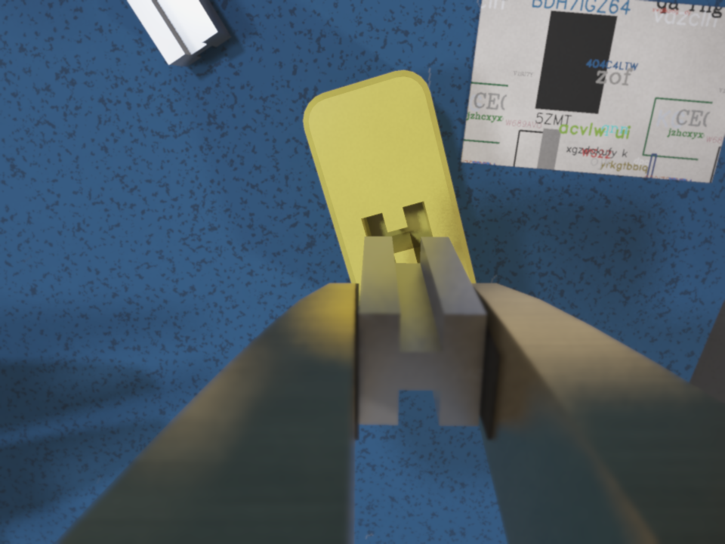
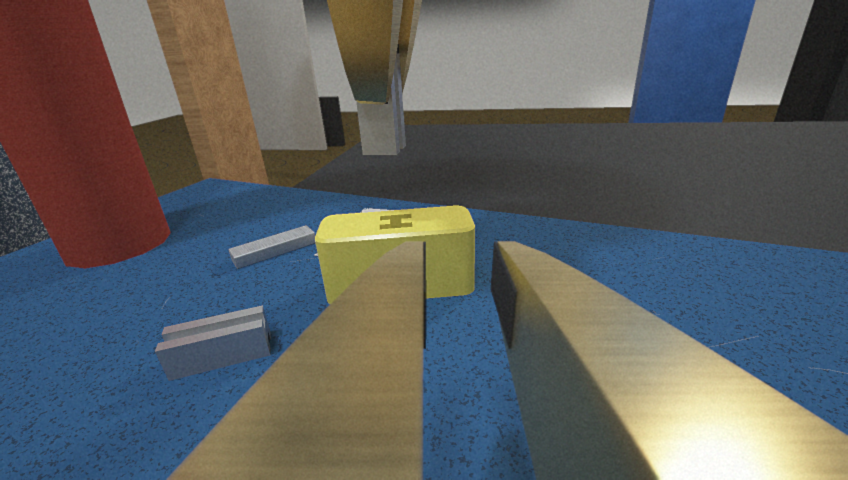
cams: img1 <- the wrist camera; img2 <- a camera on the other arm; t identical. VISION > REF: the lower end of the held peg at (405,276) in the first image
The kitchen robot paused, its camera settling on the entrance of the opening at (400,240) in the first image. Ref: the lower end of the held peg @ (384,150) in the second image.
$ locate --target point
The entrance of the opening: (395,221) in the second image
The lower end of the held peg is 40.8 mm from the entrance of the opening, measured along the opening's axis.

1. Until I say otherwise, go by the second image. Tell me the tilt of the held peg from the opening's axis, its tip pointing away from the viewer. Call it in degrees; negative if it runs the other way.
0

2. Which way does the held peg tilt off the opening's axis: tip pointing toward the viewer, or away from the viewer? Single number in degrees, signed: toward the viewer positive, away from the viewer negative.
0

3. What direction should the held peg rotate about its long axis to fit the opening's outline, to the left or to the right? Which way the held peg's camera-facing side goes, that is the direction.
right
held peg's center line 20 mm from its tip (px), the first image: (410,309)
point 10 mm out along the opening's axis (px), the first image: (402,249)
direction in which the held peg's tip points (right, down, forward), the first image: [0.03, -0.31, 0.95]
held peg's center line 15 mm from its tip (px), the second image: (382,120)
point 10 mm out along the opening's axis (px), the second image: (394,204)
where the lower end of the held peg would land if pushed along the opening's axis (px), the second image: (392,221)
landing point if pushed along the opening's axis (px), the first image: (398,233)

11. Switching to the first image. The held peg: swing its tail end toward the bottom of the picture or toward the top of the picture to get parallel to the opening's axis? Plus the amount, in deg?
0°
